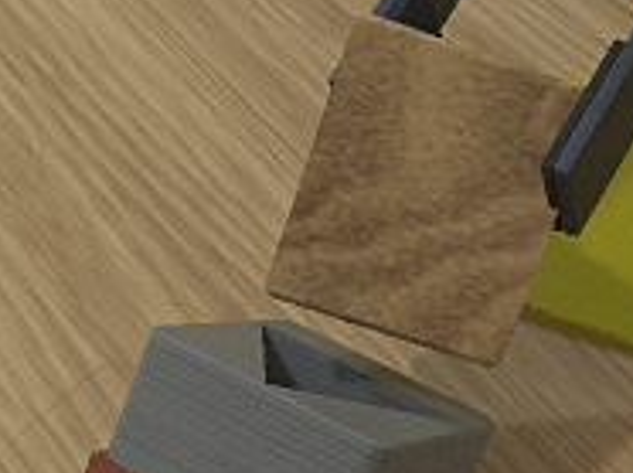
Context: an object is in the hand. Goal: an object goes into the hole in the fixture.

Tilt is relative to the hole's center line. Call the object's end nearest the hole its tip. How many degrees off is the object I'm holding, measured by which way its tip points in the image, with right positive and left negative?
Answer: 2.4°
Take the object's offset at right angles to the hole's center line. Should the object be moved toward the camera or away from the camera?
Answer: toward the camera
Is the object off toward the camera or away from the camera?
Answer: away from the camera
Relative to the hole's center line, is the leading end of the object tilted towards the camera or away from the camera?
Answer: Towards
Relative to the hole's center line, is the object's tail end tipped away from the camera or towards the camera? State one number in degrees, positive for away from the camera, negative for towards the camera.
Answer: 3.0
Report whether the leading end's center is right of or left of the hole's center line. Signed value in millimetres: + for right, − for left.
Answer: 3.1
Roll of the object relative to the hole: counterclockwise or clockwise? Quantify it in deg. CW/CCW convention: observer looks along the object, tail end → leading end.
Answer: Clockwise, 29.4°
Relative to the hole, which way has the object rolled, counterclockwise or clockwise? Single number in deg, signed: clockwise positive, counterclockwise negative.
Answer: 29.4
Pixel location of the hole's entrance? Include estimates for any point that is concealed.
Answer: [332, 375]
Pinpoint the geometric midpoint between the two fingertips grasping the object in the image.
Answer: [451, 161]
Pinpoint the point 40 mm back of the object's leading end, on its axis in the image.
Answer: [451, 99]
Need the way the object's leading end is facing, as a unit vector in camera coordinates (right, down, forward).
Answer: [-0.32, 0.93, 0.19]
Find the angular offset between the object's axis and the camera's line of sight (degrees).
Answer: 82.6°
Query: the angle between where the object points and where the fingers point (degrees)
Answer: 27.3°
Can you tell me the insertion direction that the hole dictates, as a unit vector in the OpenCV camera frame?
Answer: [-0.35, 0.91, 0.24]
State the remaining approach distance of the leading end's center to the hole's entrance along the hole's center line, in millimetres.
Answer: 9.7 mm
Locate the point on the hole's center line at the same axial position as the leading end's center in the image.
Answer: [352, 323]
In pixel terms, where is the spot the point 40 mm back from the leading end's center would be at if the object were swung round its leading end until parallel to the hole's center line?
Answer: [460, 102]
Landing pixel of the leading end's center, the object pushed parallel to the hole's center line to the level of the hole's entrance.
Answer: [352, 372]
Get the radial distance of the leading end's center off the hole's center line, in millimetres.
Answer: 9.2 mm
